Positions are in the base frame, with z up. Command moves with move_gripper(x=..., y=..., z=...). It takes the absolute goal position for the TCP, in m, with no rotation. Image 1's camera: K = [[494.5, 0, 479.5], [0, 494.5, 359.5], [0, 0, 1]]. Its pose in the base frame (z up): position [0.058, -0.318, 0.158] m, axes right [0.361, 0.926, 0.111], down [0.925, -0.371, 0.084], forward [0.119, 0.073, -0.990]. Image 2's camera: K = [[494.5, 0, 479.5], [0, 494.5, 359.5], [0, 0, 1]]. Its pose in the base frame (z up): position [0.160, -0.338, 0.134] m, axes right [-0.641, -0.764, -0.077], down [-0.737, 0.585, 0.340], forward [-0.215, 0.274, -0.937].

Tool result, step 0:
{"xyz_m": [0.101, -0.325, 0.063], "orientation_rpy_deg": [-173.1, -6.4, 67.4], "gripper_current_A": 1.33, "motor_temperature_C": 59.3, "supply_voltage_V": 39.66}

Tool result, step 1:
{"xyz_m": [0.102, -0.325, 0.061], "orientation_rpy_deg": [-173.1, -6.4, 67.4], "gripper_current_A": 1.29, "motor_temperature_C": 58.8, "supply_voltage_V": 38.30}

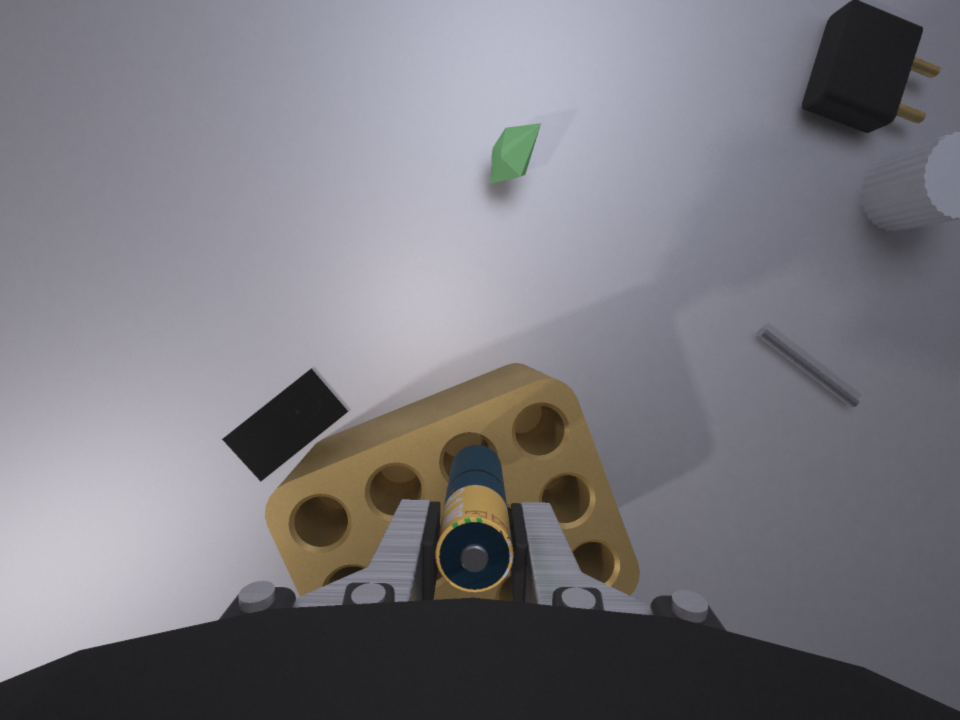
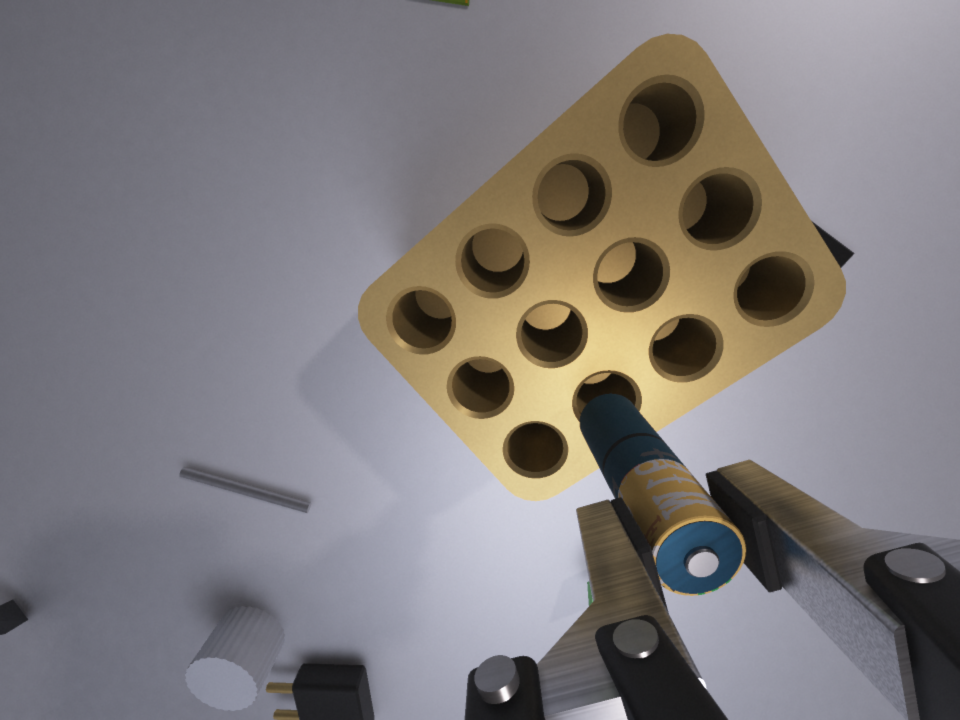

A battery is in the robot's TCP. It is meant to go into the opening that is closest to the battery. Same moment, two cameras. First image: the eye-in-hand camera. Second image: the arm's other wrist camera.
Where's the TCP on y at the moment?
-0.325
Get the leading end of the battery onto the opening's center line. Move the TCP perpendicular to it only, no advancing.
move_gripper(x=0.102, y=-0.326, z=0.061)
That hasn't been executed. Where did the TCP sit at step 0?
[0.101, -0.325, 0.063]
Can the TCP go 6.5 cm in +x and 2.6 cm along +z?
move_gripper(x=0.167, y=-0.325, z=0.087)
